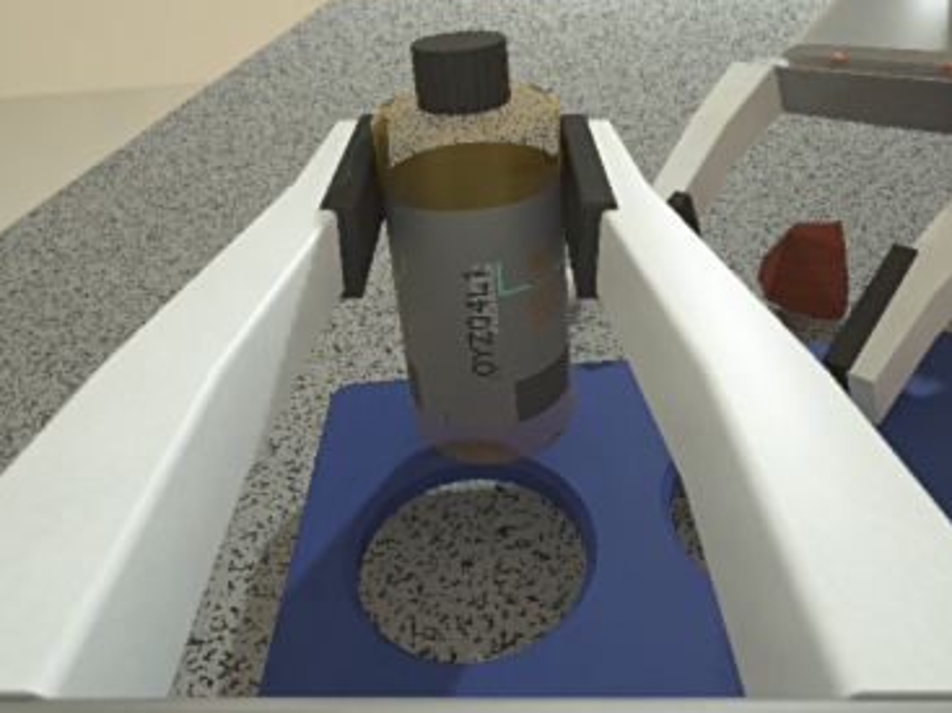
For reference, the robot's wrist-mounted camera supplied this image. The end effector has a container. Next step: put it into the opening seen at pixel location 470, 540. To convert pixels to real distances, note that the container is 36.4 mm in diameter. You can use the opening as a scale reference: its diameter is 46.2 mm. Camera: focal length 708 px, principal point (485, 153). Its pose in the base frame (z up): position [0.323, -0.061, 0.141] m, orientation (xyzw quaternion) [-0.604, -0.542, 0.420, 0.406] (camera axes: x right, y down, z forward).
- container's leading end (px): (493, 410)
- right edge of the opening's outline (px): (584, 527)
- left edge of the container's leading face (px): (423, 418)
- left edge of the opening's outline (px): (354, 552)
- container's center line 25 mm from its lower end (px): (484, 317)
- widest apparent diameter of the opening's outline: 234 px
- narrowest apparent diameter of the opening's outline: 195 px
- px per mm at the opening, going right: 5.0
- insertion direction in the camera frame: [0.07, 0.95, 0.32]
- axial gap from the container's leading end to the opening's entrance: 10 mm
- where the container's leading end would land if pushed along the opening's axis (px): (496, 447)
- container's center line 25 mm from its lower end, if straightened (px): (486, 315)
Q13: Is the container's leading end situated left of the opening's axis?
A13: no
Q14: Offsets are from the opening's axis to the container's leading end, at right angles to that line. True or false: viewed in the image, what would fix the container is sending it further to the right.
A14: False
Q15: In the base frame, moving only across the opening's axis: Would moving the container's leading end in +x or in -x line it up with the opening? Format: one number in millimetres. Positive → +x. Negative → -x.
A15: 25
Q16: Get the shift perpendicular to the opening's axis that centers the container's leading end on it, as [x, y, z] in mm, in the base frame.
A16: [25.2, -7.1, 0.0]
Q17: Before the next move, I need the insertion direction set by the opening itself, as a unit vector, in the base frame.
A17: [0.00, 0.00, -1.00]
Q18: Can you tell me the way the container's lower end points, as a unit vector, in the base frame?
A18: [-0.03, 0.02, -1.00]
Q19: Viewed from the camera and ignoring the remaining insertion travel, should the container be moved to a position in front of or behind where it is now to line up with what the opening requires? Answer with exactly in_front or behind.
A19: in_front
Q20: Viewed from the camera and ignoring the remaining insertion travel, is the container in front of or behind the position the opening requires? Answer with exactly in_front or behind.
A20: behind
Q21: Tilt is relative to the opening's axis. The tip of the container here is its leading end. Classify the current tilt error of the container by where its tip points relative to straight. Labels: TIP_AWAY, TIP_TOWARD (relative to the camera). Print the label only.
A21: TIP_AWAY
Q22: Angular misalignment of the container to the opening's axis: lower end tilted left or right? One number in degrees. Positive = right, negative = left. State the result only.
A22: 1
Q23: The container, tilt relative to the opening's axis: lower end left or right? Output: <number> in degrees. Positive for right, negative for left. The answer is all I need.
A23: 1
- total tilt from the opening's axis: 2°
